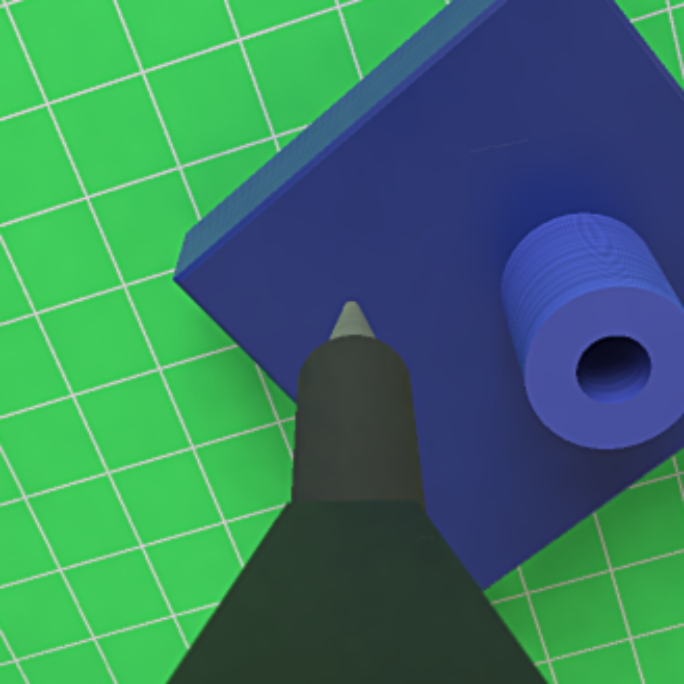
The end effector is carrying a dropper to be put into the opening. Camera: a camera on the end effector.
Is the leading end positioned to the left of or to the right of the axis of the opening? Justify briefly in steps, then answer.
Leading end at (351,307), opening at (613,369)
Gap along the axis ≈ 3.8 mm
Pushed straight in, it lands at (351,296)
Its miss has a component of 237.8 px to the left
Scale that way ≈ 8.02 px/mm
Offset = 237.8 / 8.02 = 29.7 mm
Answer: left

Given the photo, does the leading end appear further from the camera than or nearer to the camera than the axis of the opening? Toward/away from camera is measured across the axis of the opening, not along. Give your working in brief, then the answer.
Leading end at (351,307), opening at (613,369)
Gap along the axis ≈ 3.8 mm
Pushed straight in, it lands at (351,296)
Its miss has a component of 134.0 px nearer to the camera
Scale that way ≈ 7.31 px/mm
Offset = 134.0 / 7.31 = 18.3 mm
Answer: nearer

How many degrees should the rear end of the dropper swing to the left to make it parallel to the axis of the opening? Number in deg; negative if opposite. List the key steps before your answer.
Leading end at (351,307)
30 mm back along its center line: (354,416)
If it were straight, that would be at (354,417)
The difference has a component of 0.9 px to the right
At about 9.74 px/mm, that's 0.9 / 9.74 = 0.1 mm
Its rear end leans asin(0.1 / 30) = 0° that way
Answer: 0

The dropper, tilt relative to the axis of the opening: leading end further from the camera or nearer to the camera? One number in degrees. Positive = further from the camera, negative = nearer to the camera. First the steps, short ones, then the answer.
Leading end at (351,307)
30 mm back along its center line: (354,416)
If it were straight, that would be at (354,417)
The difference has a component of 1.3 px nearer to the camera
At about 8.83 px/mm, that's 1.3 / 8.83 = 0.1 mm
Its rear end leans asin(0.1 / 30) = 0° that way
Answer: 0
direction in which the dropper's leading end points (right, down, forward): [-0.01, -0.43, 0.90]
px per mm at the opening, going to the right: 8.0
